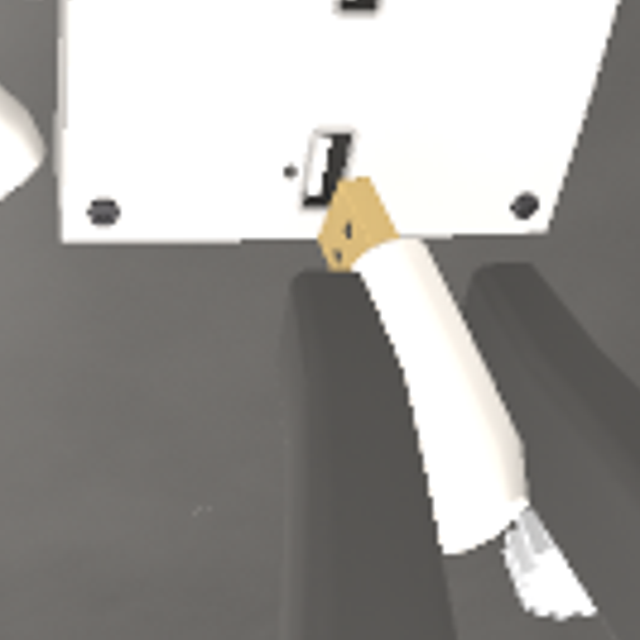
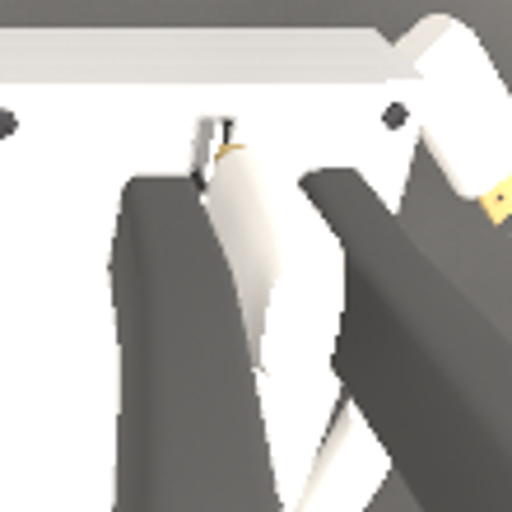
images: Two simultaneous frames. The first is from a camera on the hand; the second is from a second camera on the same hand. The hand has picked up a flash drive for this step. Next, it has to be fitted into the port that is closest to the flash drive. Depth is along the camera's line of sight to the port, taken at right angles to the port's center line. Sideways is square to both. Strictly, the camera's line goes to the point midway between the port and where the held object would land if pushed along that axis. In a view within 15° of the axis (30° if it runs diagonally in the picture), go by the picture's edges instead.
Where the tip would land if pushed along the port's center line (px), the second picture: [210, 155]
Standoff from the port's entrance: 8.0 mm
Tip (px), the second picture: [226, 183]
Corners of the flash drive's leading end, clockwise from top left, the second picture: [216, 142], [246, 143], [236, 223], [206, 222]

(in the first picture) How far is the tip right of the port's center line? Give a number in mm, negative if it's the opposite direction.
0.0
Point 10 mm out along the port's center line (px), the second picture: [231, 191]
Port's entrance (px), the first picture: [327, 171]
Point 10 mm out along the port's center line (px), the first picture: [345, 215]

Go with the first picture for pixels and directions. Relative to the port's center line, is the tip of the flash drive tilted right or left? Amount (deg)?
3° left

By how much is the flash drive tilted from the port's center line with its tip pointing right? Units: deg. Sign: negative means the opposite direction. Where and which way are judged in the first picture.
-3
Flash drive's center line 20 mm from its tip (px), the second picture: [253, 232]
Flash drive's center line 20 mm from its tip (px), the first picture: [400, 332]
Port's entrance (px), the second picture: [210, 156]
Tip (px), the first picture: [342, 207]

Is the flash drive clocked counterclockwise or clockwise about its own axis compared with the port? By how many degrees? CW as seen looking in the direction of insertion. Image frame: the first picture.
0°

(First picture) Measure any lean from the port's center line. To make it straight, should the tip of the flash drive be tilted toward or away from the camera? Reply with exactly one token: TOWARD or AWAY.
AWAY
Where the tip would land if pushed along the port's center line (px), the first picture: [327, 171]
